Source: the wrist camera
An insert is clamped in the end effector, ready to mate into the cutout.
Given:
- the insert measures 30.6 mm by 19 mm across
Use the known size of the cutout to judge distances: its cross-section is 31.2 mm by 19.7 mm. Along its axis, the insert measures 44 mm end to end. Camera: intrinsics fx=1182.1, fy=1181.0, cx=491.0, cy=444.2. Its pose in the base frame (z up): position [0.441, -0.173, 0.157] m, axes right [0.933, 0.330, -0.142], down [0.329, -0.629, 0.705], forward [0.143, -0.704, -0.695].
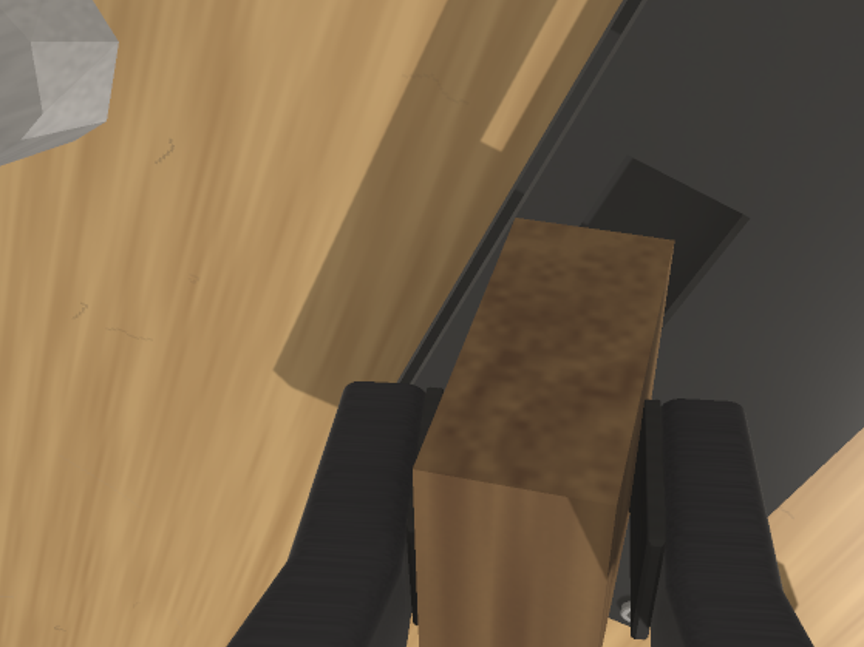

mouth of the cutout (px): [631, 266]
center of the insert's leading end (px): [584, 332]
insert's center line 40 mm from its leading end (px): [517, 563]
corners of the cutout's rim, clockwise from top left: [627, 154], [750, 218], [635, 361], [524, 309]
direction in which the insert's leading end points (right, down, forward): [0.23, -0.66, 0.71]
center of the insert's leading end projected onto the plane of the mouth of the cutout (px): [600, 217]
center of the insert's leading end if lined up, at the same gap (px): [620, 382]

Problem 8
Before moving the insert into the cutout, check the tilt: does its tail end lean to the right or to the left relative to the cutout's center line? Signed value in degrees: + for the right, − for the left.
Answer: -5

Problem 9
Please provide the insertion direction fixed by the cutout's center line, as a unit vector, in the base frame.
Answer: [0.00, 0.00, -1.00]

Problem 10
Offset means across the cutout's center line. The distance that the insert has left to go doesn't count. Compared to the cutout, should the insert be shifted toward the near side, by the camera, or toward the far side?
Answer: Toward the far side, 7.8 mm.

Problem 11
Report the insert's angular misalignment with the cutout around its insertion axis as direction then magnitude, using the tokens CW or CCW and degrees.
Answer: CCW 25

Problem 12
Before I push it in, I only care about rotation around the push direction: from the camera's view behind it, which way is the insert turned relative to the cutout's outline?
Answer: Counterclockwise

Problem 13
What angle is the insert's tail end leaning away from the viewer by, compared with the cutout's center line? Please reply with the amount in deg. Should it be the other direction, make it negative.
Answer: -2

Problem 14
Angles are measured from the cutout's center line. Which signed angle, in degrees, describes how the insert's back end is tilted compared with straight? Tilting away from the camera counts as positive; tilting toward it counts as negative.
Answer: -2°

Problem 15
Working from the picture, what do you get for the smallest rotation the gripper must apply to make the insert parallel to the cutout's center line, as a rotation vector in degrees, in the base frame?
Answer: [1, 6, 0]

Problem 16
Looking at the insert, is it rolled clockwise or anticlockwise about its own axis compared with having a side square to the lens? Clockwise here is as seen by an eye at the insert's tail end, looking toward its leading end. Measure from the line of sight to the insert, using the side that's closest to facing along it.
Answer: anticlockwise

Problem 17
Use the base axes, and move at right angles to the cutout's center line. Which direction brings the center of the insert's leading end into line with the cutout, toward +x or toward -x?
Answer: +x
